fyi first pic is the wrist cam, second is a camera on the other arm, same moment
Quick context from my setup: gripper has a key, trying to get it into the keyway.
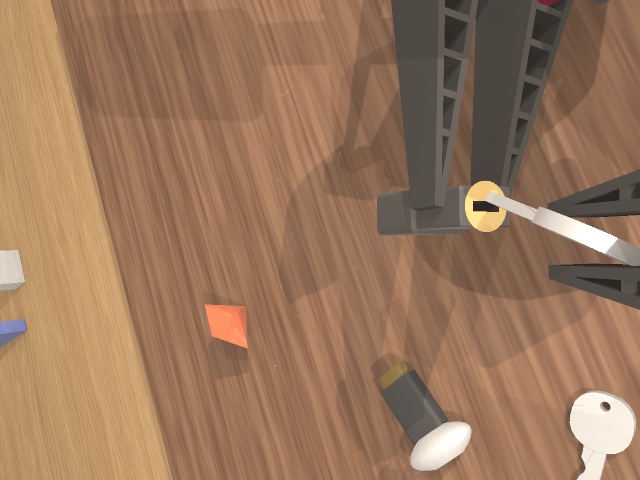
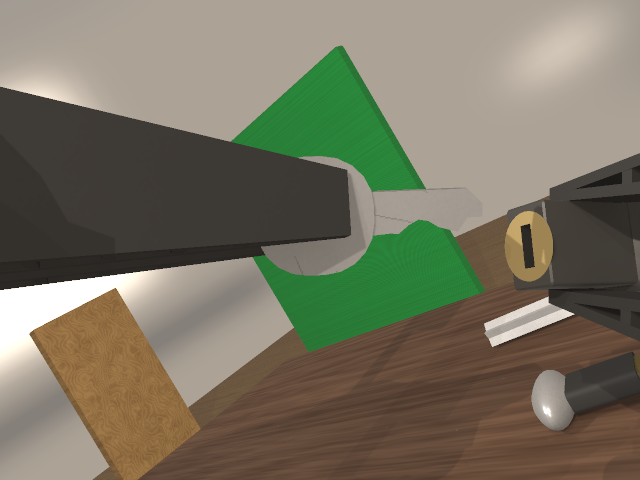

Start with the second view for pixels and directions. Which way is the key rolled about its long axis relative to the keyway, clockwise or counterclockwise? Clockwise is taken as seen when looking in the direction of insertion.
Clockwise
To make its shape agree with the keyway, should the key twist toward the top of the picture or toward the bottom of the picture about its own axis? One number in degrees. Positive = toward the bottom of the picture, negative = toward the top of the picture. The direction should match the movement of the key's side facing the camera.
-19
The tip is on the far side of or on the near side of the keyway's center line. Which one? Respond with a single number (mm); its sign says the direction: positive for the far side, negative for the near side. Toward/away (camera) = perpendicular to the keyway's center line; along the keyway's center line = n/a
0.2
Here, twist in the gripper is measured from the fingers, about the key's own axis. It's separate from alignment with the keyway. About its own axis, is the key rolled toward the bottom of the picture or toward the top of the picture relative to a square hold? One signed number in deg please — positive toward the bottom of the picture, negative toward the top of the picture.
19
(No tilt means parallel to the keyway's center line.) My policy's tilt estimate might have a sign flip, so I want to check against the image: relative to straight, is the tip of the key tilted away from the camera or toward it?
The tip is tilted toward the camera.
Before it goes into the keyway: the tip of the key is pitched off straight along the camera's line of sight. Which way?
Toward the lens
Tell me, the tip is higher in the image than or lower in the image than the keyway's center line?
Higher
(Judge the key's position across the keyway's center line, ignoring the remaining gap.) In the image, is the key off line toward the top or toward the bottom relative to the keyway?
Toward the top
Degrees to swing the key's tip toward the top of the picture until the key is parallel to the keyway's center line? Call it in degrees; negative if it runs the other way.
-3
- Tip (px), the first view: (492, 198)
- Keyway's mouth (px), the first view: (486, 206)
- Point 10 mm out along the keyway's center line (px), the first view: (509, 204)
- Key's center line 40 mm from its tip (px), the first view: (612, 247)
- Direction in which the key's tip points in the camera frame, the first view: [-0.37, -0.32, 0.87]
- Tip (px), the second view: (480, 209)
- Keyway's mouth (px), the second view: (527, 246)
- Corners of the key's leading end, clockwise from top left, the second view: (478, 201), (482, 203), (482, 216), (478, 214)
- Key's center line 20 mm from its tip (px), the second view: (383, 213)
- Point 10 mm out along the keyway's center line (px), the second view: (488, 246)
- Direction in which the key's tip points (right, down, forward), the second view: [1.00, -0.04, 0.04]
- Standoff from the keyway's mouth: 12.2 mm
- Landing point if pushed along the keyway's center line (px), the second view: (527, 210)
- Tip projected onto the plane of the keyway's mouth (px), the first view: (464, 201)
